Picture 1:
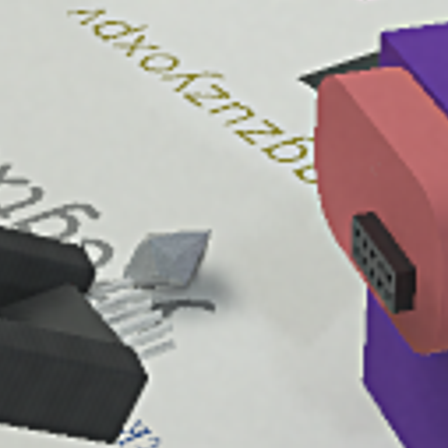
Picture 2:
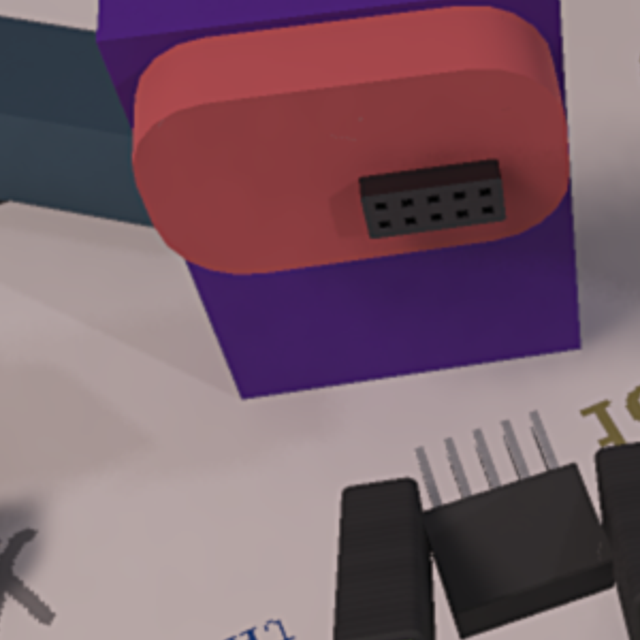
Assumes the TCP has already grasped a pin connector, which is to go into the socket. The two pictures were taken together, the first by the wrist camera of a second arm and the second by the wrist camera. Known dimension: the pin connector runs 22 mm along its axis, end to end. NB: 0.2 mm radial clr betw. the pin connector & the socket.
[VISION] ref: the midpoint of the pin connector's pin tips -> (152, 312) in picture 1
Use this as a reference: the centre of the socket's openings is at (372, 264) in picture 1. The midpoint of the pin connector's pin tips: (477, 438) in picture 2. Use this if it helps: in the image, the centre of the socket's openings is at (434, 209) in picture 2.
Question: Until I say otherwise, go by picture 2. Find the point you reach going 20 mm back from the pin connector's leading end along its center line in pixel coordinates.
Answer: (531, 585)

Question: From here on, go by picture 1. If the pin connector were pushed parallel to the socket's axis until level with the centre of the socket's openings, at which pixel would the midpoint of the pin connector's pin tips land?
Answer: (375, 269)

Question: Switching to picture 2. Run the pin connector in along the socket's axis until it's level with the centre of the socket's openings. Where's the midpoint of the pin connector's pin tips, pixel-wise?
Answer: (445, 208)

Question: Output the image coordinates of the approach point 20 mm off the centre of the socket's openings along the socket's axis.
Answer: (450, 323)

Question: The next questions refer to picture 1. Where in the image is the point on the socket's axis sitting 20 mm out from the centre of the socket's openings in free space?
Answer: (257, 285)

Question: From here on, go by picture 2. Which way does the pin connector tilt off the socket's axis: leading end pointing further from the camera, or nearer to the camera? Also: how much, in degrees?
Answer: Nearer, 4.5 degrees

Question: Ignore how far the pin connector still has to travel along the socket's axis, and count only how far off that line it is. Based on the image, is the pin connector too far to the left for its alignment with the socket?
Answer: No

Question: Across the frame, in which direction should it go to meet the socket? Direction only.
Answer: left

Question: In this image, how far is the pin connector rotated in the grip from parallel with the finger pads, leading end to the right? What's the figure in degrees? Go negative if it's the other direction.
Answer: -10.6

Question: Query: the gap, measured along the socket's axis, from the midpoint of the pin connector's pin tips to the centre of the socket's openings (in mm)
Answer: 37.8 mm

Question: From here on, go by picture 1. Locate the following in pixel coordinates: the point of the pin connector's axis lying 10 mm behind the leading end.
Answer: (94, 334)

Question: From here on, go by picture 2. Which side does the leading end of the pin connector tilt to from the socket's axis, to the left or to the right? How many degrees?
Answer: Left, 10.4 degrees

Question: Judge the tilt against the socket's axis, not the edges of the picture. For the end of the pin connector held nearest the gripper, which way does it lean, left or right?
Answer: right

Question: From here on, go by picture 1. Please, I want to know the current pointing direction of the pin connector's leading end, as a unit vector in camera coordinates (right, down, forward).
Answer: [0.83, -0.33, 0.45]

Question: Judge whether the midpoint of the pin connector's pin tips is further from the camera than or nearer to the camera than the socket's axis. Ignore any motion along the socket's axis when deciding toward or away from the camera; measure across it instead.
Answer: Nearer

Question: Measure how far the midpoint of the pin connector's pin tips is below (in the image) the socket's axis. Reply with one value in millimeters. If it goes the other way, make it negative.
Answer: +0.9

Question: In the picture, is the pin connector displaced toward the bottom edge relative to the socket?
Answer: Yes
